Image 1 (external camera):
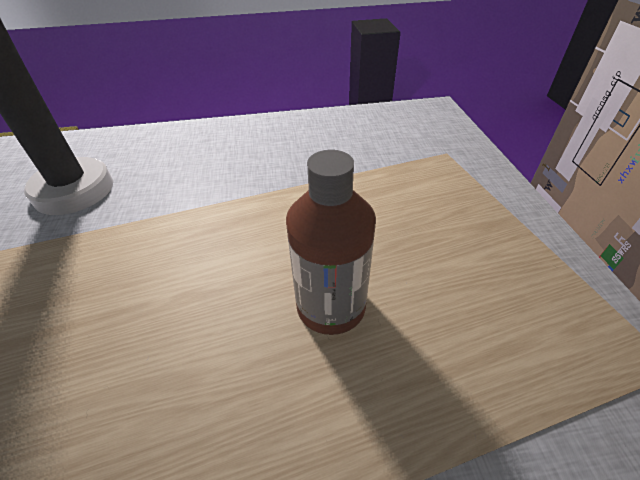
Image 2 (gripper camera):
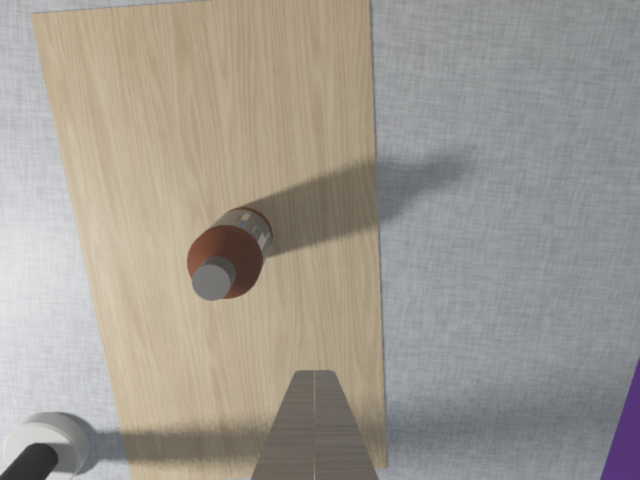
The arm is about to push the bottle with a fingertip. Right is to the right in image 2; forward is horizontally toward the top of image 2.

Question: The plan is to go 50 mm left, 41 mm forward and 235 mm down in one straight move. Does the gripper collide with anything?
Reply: No
